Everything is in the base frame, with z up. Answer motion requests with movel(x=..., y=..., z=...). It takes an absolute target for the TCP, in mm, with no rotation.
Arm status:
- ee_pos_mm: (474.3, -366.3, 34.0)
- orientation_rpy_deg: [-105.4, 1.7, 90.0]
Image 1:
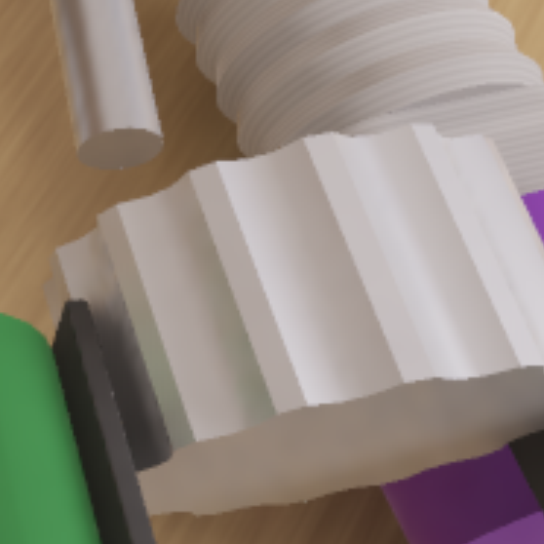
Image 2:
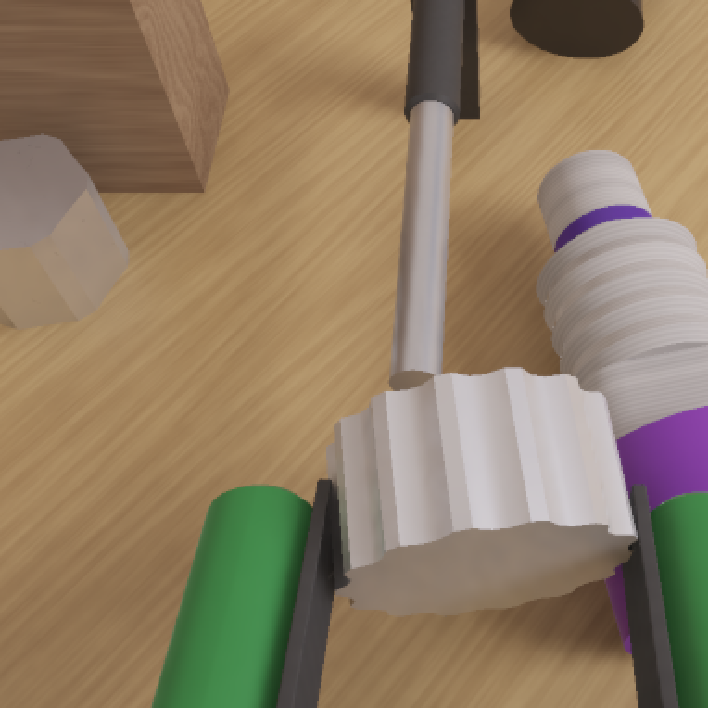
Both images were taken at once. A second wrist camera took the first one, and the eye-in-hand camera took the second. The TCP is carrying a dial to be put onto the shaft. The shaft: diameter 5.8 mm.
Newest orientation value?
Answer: [-105.4, 1.7, 90.0]
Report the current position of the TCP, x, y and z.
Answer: (474.3, -366.3, 34.0)
